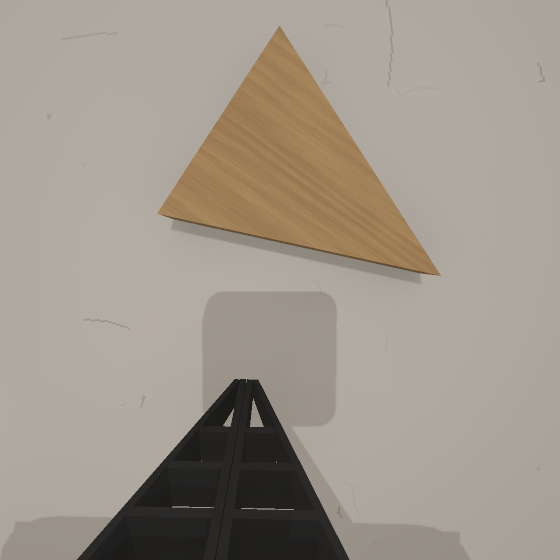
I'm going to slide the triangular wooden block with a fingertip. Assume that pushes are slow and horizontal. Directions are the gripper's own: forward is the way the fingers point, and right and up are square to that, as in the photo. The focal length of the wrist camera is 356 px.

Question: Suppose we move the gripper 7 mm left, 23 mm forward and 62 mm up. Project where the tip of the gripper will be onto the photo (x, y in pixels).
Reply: (226, 166)

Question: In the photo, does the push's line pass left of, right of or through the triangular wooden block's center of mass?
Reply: Left of it

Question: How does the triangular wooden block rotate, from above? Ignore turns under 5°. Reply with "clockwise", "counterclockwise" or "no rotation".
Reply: clockwise

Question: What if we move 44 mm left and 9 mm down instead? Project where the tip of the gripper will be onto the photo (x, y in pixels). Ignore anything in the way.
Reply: (108, 408)

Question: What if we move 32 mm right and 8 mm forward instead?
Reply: (346, 374)

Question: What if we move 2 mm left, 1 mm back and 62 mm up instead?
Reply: (230, 176)
